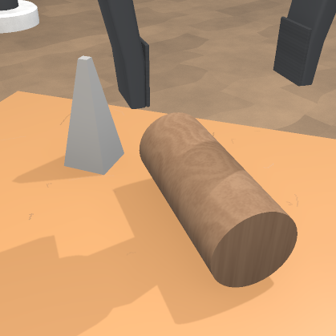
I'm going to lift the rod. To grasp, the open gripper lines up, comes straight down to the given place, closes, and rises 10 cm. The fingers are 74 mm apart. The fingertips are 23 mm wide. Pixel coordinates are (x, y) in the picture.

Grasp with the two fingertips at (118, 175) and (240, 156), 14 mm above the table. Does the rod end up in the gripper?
Yes.
